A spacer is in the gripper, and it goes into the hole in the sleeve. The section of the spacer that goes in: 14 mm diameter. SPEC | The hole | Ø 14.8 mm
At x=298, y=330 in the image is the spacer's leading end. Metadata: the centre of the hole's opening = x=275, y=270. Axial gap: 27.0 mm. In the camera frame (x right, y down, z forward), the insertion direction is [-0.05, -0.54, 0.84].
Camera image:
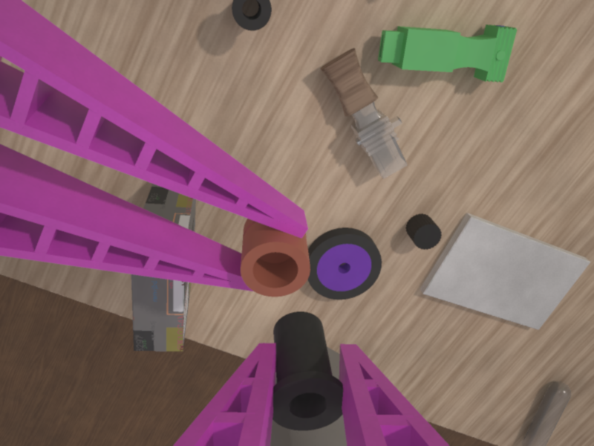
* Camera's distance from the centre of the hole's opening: 15.7 cm
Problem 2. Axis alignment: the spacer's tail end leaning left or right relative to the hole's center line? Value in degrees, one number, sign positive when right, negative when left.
2
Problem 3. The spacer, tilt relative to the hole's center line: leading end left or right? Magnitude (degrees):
2 deg left
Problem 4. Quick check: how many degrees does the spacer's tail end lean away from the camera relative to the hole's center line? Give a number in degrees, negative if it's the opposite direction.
-1
